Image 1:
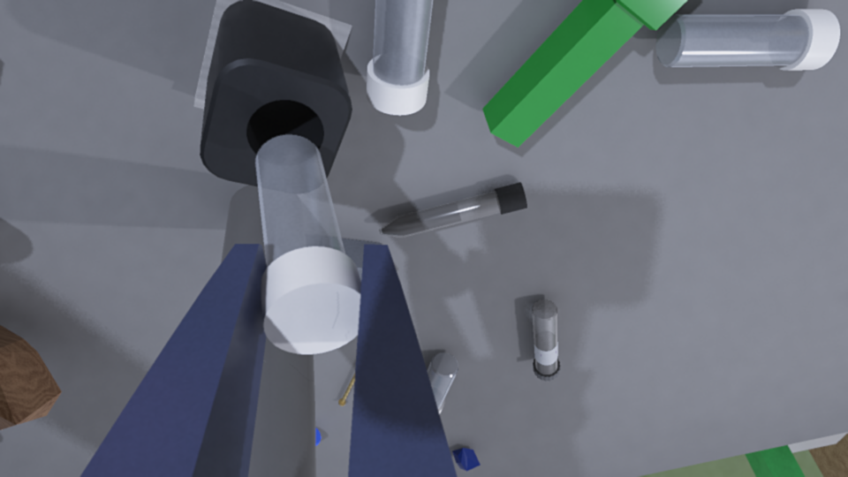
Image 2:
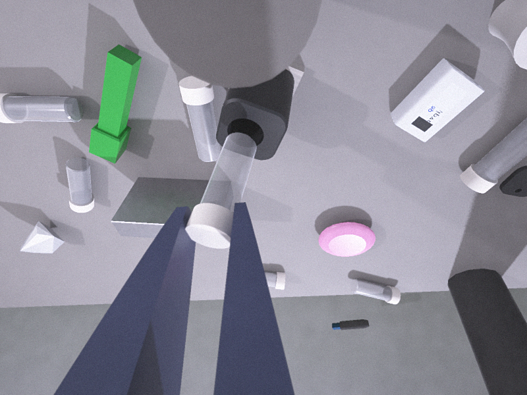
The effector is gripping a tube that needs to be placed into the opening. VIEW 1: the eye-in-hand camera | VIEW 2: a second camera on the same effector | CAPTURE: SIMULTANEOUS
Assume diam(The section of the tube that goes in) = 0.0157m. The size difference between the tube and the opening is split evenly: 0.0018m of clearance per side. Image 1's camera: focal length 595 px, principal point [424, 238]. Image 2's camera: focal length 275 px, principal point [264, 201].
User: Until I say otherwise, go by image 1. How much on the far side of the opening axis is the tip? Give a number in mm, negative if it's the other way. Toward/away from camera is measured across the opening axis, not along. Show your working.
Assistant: Image 1: tip at [288, 160], opening at [285, 134]
Image 2: tip at [241, 143], opening at [245, 133]
Let g be the gap along the axis, d the offset away from image 1's camera, and s the offset to the right in image 1
s ≈ 0.0 mm
In image 1 it looks 6.4 mm out along the axis: 0.51 g + 0.86 d = 6.4
In image 2 it looks 5.3 mm out along the axis: 0.68 g - 0.7 d + 0.22 s = 5.3
Solving: g = 9.6 mm, d = 1.8 mm
So: +1.8
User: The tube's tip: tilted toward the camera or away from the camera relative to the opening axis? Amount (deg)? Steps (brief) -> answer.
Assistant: If it were straight, the tube would be seen about 33° from end-on
It's seen about 33° from end-on
Its tail end leans 33 - 33 = 0°
So: 0°
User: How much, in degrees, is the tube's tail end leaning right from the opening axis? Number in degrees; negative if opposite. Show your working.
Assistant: Tip at [288, 160]
50 mm back along its center line: [315, 309]
If it were straight, that would be at [302, 310]
The difference has a component of 13.0 px right
At about 5.53 px/mm, that's 13.0 / 5.53 = 2.4 mm
Its tail end leans asin(2.4 / 50) = 3° that way, so its tip points left
So: +3
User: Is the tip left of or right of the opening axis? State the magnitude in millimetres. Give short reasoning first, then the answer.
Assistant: Tip at [288, 160], opening at [285, 134]
Gap along the axis ≈ 9.6 mm
Pushed straight in, it lands at [286, 139]
Its miss has a component of 0.2 px right
Scale that way ≈ 4.0 px/mm
Offset = 0.2 / 4.0 = 0.0 mm
So: 0.0 mm
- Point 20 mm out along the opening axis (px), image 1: [290, 179]
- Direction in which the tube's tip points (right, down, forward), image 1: [-0.26, -0.64, 0.72]
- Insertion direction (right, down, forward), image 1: [-0.22, -0.65, 0.73]
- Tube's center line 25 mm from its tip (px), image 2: [227, 182]
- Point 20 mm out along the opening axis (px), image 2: [237, 161]
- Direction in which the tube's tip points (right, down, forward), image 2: [0.19, -0.81, 0.56]
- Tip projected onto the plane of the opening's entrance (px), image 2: [245, 131]
